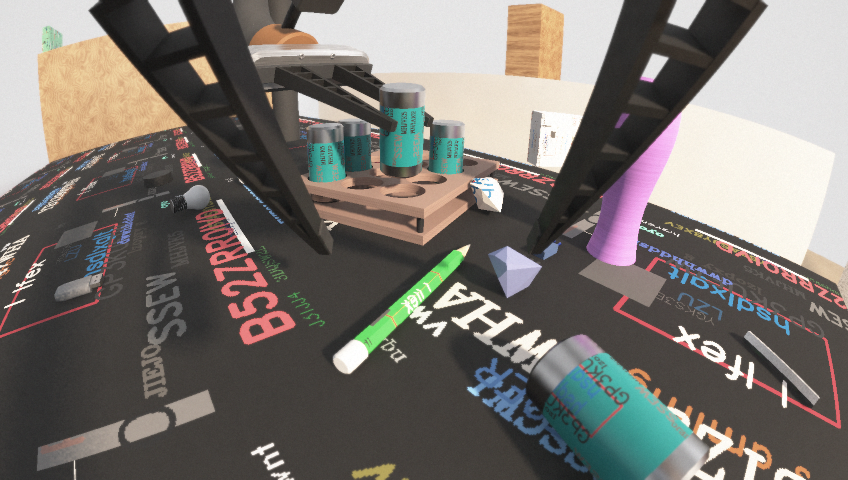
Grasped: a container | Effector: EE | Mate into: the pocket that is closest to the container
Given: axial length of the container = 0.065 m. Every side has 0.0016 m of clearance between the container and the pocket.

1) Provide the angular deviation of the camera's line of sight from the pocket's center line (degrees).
72 deg

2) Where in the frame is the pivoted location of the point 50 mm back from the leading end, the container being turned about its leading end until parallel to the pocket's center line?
(401, 104)

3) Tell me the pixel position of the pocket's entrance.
(402, 190)

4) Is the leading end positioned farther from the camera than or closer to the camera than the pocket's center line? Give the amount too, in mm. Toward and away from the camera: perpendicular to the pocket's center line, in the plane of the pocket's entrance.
Unclear from this view: somewhere between 0.0 mm and 11.0 mm farther. I'd look again from closer, or from another side.

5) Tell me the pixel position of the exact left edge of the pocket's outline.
(379, 190)

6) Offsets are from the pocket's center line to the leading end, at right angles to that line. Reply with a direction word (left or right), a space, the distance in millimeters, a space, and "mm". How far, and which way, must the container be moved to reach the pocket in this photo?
right 1.3 mm

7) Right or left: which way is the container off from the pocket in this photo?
It's off to the left.

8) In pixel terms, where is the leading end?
(401, 170)

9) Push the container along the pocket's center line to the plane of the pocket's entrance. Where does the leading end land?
(400, 188)

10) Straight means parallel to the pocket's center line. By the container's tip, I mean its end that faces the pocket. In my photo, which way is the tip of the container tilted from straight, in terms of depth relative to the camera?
Away from the camera

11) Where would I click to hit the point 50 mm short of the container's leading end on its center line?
(402, 106)

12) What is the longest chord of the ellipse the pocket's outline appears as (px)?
46 px

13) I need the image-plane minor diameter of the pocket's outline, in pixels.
14 px

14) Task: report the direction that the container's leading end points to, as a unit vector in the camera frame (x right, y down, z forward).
[-0.04, 0.82, 0.57]

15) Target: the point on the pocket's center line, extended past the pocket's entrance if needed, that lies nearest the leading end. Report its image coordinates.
(402, 172)

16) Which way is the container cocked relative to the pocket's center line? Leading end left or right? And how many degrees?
0 deg
